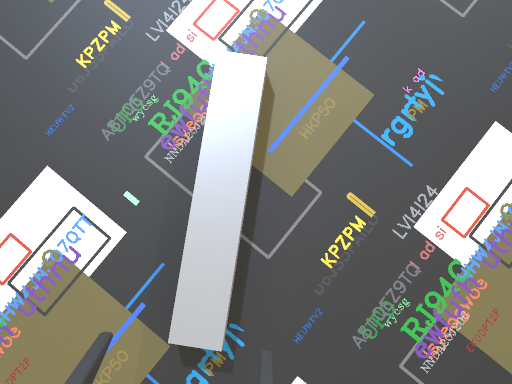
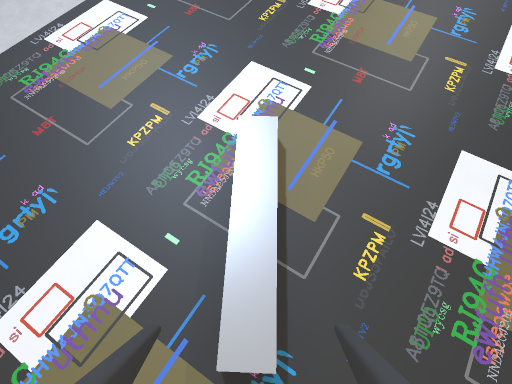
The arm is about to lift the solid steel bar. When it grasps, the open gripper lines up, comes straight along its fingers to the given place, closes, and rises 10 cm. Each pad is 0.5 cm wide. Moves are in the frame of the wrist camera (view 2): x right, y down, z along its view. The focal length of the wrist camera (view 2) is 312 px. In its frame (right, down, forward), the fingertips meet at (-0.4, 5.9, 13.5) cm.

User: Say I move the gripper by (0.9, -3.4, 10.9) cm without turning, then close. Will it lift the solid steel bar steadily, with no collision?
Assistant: Yes.

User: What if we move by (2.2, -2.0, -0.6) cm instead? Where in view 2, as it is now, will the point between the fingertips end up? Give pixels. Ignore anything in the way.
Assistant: (300, 286)

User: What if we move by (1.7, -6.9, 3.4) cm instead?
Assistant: (280, 173)

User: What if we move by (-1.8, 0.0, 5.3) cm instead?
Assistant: (219, 290)

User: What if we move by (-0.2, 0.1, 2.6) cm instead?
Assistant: (245, 308)
